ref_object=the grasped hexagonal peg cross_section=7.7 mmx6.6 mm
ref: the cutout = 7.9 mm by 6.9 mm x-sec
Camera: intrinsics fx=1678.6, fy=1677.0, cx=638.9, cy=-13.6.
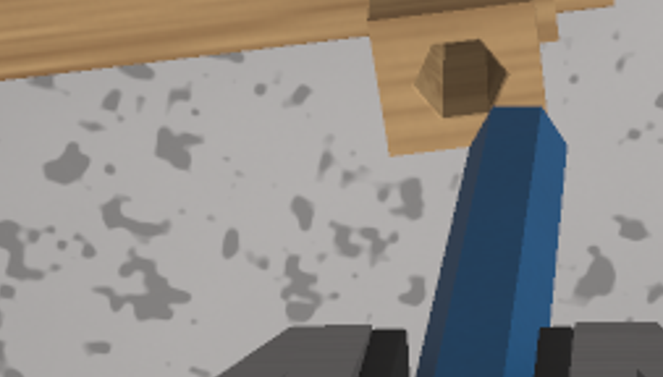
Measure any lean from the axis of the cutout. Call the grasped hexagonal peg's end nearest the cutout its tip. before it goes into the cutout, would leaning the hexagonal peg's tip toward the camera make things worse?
no

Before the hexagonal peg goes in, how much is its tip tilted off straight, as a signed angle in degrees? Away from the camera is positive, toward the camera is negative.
+4°

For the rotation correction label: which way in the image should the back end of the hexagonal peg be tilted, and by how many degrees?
Right, 6°

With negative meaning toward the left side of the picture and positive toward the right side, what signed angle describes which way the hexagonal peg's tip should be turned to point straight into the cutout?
-6°

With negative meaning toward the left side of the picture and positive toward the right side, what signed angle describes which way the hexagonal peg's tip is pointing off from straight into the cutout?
+6°

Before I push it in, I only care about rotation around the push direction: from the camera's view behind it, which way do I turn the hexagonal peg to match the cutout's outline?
Counterclockwise

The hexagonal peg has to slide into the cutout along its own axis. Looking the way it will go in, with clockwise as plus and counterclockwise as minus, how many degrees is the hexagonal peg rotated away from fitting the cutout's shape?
+5°

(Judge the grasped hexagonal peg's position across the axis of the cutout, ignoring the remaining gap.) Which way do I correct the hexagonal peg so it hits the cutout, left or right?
left
